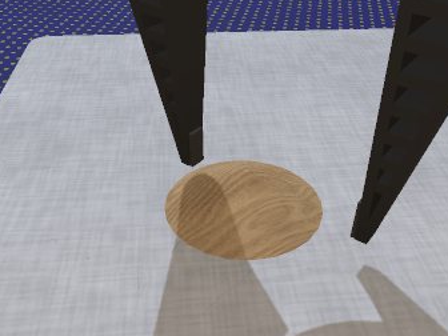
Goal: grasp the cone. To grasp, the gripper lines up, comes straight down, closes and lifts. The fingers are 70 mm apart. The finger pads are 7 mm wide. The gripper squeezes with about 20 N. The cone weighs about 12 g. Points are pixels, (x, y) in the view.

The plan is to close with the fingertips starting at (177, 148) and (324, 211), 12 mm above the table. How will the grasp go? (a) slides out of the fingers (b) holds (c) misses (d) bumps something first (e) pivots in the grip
a
